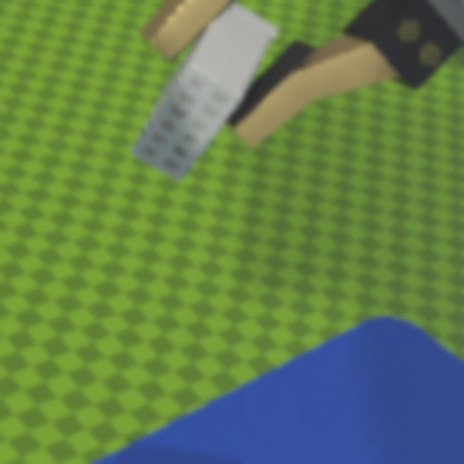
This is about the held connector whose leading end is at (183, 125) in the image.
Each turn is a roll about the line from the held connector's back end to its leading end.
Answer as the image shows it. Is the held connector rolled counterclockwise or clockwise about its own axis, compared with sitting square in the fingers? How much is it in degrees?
counterclockwise, 18.3°

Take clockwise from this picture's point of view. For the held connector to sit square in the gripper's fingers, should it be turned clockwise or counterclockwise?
clockwise
